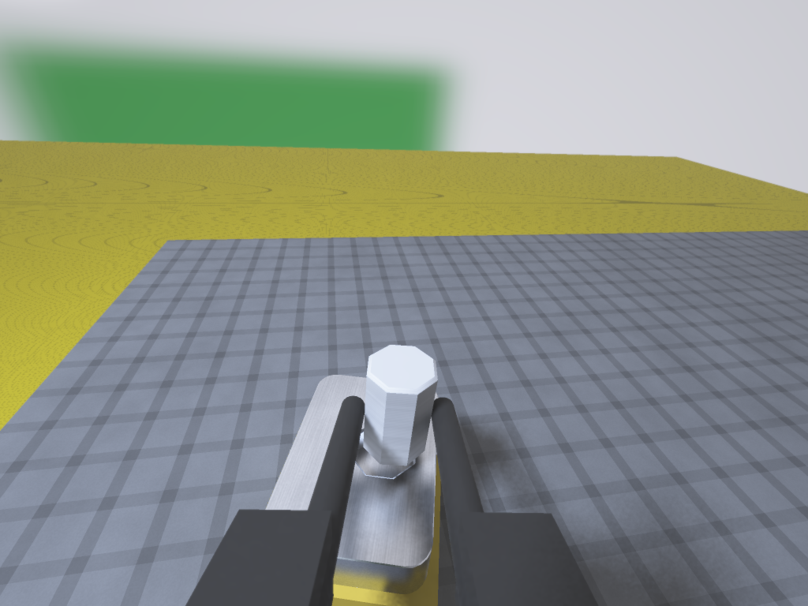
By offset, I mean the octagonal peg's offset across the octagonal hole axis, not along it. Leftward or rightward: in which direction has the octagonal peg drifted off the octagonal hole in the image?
Rightward
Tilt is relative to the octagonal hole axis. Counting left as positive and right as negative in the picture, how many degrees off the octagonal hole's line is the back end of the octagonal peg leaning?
-2.0°
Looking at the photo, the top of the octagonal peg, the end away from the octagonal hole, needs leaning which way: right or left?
left
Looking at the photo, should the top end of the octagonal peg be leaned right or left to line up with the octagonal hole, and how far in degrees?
Left, 2.0°
